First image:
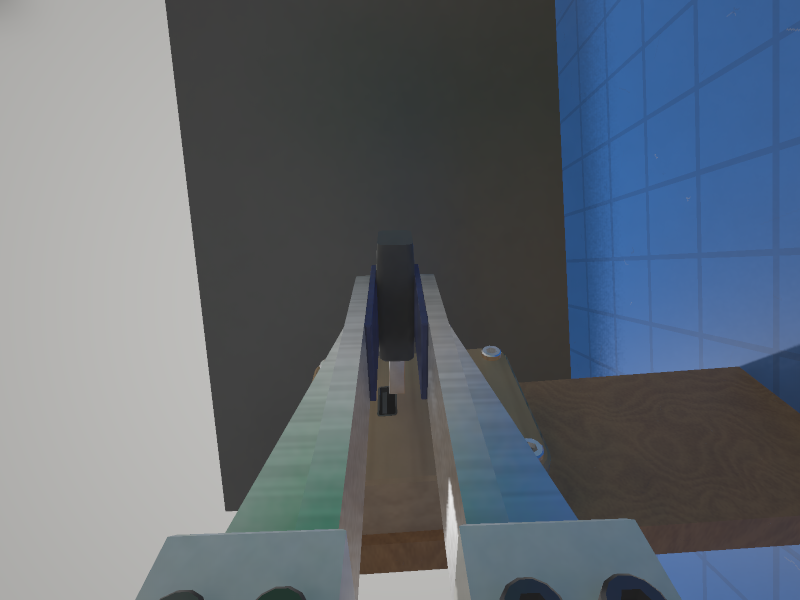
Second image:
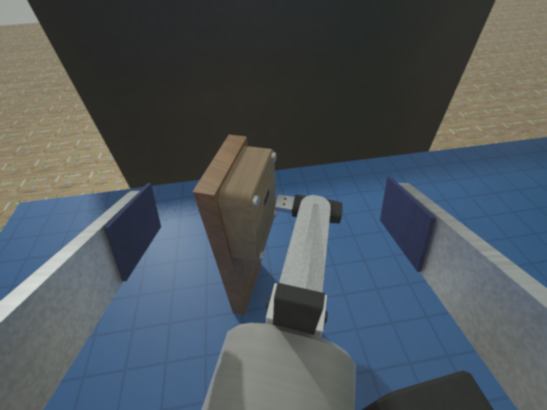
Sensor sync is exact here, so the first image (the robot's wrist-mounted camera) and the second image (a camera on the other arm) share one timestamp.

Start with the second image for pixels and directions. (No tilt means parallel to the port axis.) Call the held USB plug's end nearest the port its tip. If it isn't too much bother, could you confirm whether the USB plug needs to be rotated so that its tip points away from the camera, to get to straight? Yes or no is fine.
Yes

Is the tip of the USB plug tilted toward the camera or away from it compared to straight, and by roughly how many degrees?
Toward the camera, 4.6°

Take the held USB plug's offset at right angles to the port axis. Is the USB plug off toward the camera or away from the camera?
away from the camera

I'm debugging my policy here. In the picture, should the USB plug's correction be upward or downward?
Upward

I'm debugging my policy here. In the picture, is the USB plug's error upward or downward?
Downward
